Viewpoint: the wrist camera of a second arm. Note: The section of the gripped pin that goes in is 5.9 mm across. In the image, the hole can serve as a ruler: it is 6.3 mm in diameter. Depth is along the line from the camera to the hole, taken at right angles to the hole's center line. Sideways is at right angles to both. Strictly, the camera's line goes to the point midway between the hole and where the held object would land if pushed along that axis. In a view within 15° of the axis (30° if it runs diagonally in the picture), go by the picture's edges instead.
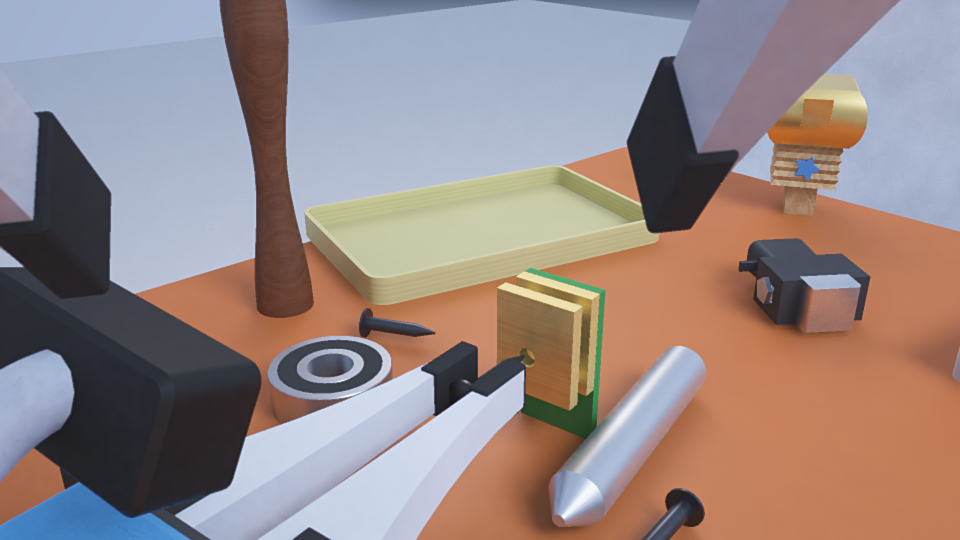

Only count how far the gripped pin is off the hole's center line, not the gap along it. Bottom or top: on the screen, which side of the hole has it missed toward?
top

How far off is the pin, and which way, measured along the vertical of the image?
0.9 mm toward the top

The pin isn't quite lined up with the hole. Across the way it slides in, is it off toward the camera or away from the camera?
toward

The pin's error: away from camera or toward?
Toward the camera.

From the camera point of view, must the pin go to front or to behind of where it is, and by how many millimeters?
To behind, 0.9 mm
